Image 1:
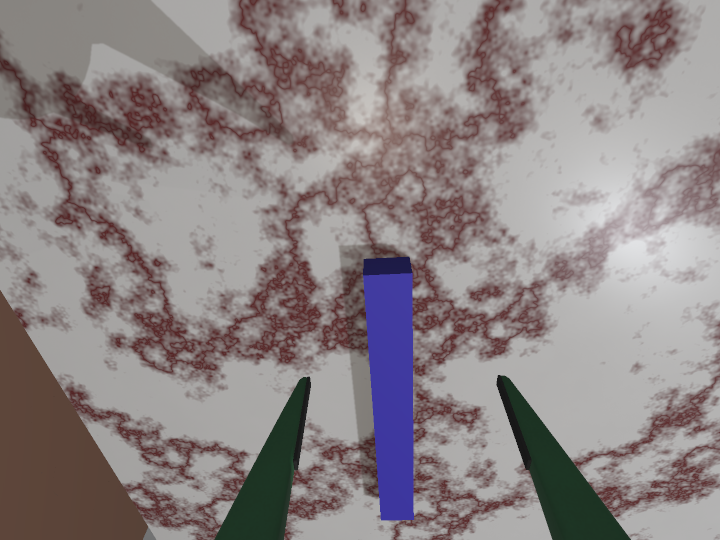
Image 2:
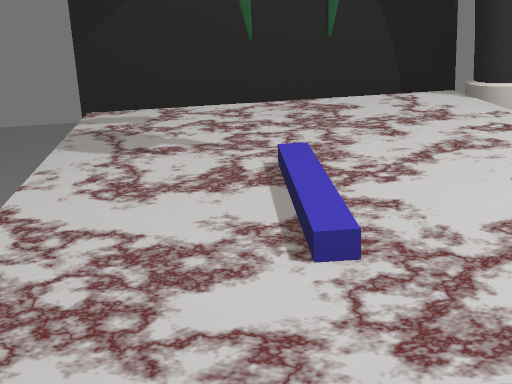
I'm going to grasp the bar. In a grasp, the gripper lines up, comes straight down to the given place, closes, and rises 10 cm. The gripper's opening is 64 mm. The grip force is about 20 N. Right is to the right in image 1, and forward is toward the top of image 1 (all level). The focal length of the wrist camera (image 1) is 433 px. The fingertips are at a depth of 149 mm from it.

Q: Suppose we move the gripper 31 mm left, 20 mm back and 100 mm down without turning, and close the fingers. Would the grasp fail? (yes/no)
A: yes
